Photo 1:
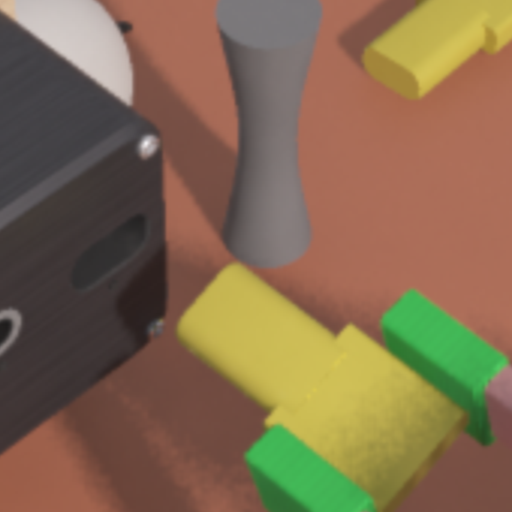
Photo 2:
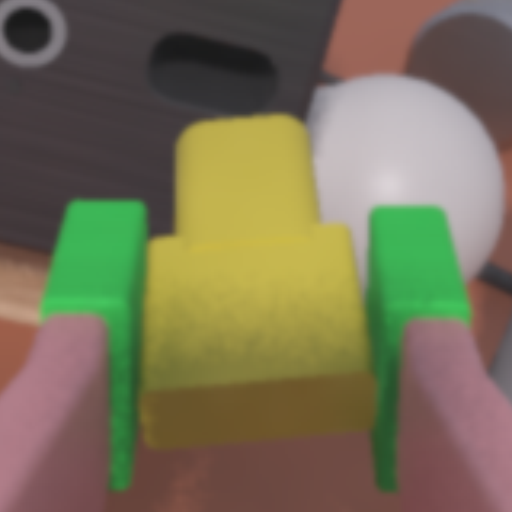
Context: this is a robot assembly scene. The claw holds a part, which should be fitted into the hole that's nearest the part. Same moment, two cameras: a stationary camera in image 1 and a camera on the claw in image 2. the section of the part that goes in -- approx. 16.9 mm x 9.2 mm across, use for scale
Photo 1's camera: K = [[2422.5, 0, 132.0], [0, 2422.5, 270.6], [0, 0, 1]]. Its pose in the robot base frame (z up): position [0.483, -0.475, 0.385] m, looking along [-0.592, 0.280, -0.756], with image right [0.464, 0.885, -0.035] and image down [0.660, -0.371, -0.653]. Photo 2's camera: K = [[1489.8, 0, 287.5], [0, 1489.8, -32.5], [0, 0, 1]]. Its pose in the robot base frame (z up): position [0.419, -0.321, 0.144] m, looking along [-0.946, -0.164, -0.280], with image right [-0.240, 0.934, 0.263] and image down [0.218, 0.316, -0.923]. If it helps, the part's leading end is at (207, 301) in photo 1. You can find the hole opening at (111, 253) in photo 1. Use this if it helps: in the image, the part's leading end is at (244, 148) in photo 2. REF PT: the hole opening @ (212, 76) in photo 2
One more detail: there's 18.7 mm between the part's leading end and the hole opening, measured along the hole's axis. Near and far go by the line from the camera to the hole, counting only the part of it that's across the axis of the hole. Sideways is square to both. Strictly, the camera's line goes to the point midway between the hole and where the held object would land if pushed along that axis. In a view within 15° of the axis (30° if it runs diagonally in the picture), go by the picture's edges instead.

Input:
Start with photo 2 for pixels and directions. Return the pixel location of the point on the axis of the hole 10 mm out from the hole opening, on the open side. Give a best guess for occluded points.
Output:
(210, 104)
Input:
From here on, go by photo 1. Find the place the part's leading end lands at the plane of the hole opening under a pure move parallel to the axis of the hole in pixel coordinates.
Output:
(132, 242)
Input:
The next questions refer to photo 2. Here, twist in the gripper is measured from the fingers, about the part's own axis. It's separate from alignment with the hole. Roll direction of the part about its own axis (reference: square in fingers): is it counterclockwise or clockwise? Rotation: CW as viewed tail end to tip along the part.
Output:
counterclockwise
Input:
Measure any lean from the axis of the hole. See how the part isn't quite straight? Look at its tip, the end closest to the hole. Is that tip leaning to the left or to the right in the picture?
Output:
Left
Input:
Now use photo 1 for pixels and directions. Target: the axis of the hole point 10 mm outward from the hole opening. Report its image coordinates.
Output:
(150, 285)
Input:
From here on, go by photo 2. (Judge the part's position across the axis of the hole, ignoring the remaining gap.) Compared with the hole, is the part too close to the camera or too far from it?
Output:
Too far
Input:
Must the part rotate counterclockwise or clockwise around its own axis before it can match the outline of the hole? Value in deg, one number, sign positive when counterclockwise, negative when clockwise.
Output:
-19
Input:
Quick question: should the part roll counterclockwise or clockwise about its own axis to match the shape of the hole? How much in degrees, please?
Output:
clockwise, 19 degrees
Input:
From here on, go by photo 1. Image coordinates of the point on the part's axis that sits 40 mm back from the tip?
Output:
(388, 441)
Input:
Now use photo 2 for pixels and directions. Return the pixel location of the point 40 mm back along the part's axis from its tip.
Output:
(256, 360)
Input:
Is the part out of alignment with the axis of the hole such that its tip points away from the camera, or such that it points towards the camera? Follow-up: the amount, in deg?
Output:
towards, 8 degrees
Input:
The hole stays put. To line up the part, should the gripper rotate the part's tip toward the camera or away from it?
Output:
Rotate the tip 8° away from the camera.
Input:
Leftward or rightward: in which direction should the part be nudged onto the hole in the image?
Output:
Leftward
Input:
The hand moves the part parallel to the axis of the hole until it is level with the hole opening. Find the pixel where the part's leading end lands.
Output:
(246, 92)
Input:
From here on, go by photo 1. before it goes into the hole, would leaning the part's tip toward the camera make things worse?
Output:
yes
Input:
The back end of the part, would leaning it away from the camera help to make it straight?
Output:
No
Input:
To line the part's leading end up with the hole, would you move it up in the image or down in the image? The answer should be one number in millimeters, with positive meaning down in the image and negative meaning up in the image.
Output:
3.8
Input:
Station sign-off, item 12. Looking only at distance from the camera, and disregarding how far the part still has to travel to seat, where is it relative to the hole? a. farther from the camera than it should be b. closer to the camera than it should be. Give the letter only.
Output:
a
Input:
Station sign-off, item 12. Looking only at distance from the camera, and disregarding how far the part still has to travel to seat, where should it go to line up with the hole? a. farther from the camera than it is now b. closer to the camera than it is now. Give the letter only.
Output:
b
